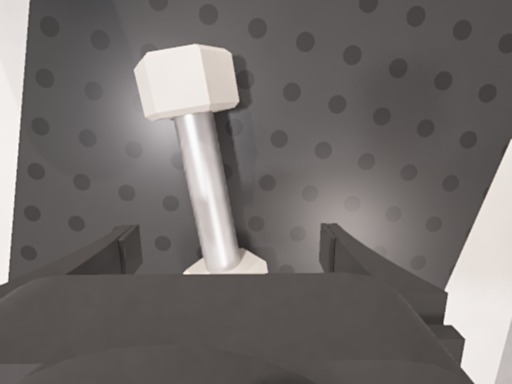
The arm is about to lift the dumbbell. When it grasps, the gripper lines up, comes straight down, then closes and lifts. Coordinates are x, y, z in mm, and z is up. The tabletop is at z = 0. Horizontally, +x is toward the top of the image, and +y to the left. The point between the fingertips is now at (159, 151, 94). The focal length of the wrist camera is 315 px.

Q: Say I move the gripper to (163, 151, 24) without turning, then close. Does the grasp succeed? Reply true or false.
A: true

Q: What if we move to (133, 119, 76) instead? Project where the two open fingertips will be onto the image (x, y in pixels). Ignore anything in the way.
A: (221, 277) and (373, 275)

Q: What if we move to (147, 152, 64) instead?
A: (160, 243) and (305, 242)

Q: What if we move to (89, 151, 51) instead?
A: (174, 322) and (299, 320)

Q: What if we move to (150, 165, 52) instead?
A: (142, 228) and (278, 227)

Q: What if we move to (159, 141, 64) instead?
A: (180, 221) and (327, 220)

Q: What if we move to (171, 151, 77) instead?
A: (151, 205) and (313, 203)
